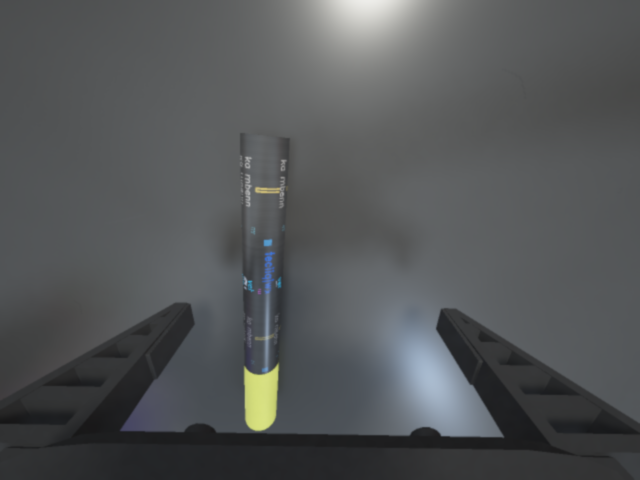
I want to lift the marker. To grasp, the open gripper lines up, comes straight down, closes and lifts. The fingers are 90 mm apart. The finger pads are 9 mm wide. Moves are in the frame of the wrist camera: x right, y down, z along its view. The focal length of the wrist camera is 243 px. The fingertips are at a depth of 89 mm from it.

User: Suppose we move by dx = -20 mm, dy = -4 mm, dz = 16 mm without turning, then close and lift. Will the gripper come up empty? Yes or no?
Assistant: No

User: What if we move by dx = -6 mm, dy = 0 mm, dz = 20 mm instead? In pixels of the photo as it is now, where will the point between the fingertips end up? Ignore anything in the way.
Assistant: (302, 302)

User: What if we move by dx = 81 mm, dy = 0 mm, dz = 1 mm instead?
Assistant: (534, 315)

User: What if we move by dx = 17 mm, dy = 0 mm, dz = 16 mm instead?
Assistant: (355, 304)
